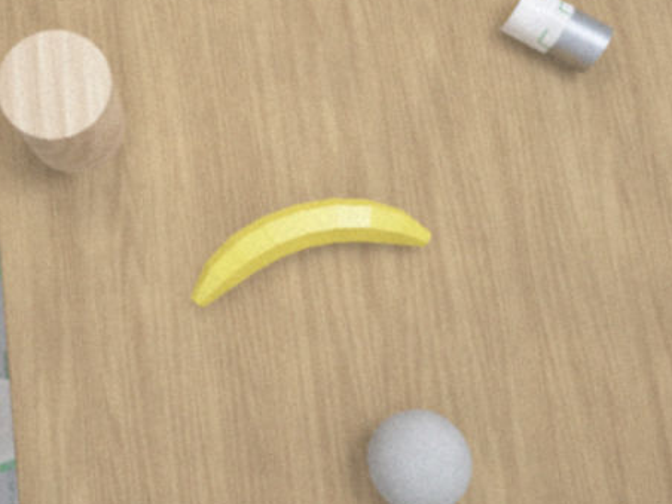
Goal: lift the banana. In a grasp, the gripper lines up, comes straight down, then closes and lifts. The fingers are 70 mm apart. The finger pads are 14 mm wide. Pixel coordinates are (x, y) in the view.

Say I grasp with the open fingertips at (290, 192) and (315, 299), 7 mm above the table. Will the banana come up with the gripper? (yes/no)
yes
